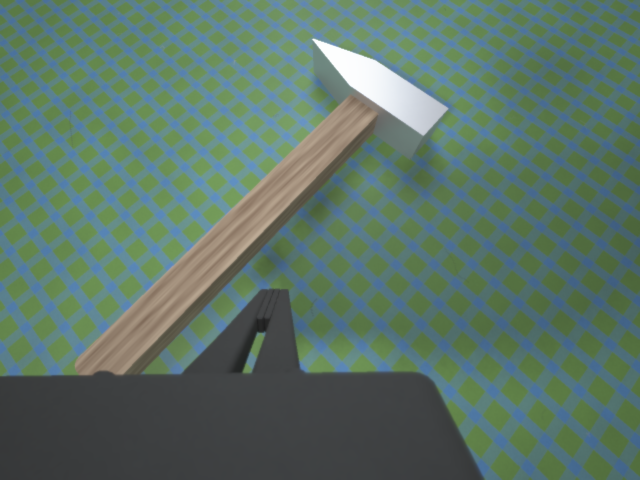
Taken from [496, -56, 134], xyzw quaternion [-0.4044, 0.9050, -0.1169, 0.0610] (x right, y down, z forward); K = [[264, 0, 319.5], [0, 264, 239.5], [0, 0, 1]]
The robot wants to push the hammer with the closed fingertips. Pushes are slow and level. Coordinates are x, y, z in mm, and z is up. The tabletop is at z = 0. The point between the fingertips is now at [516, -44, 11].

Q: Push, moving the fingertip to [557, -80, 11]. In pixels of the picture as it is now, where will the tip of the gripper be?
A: [279, 185]

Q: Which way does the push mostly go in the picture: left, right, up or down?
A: up

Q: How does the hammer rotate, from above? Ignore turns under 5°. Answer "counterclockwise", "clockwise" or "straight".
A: clockwise

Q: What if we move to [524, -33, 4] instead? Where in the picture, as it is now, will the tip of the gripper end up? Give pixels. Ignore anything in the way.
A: [249, 299]

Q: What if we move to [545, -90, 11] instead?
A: [309, 190]
